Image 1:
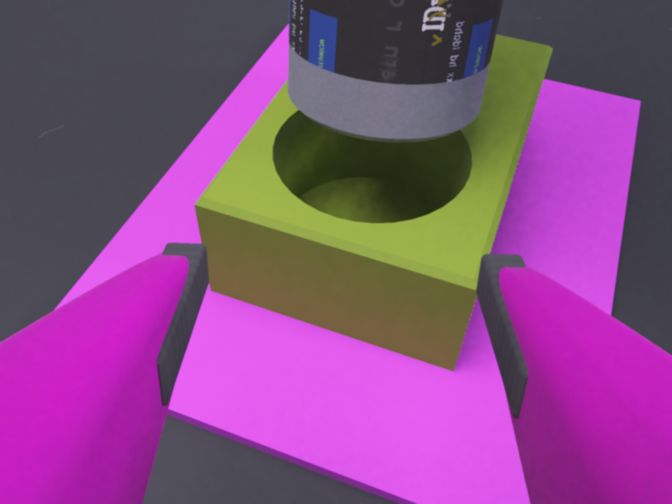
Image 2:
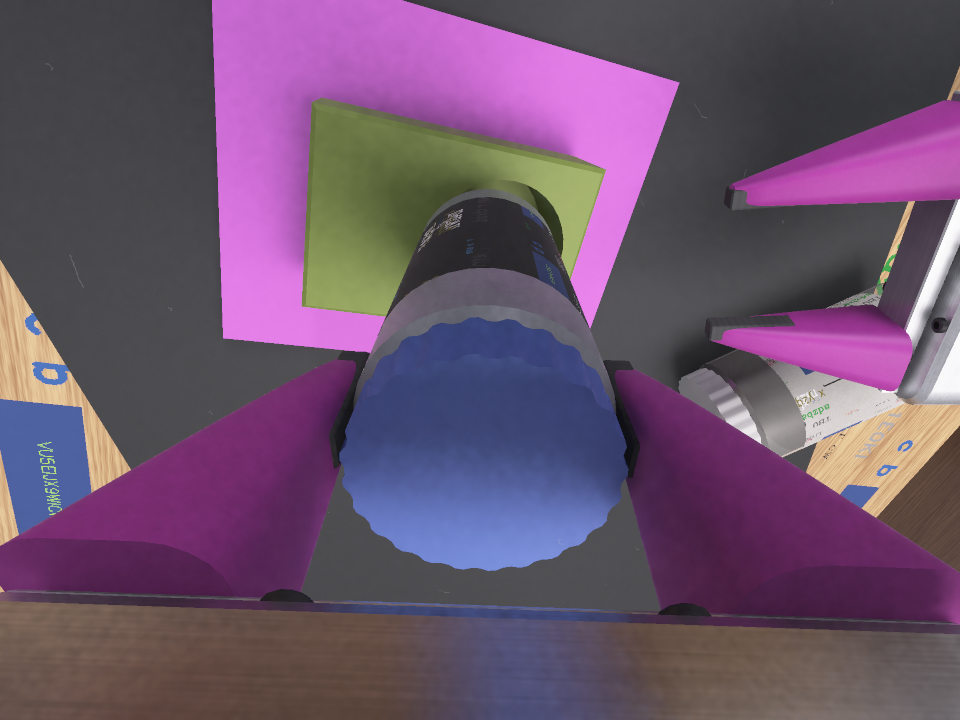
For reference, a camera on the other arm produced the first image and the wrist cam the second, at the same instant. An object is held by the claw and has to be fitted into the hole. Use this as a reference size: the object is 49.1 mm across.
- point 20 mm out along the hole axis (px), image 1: (377, 86)
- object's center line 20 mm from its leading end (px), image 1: (392, 22)
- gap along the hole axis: 11 mm
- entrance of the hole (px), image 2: (498, 250)
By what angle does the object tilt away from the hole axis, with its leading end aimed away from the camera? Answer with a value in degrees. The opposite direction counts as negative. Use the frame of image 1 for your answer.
-12
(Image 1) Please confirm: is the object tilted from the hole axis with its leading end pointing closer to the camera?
yes
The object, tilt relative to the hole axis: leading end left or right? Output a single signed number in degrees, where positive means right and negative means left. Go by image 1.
-1
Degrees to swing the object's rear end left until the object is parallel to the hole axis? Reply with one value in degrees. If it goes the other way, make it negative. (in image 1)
1
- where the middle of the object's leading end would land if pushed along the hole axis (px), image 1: (379, 134)
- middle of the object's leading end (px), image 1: (383, 100)
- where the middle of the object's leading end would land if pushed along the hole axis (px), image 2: (480, 248)
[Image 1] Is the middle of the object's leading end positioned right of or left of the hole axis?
right
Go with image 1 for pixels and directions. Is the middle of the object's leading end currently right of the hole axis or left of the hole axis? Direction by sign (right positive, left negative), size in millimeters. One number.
2
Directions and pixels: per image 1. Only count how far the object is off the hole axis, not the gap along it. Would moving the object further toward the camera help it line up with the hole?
Yes
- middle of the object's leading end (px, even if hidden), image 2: (486, 258)
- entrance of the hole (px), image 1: (372, 151)
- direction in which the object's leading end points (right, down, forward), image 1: [-0.06, 0.79, 0.61]
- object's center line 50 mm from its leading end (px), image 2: (485, 316)
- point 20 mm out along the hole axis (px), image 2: (510, 268)
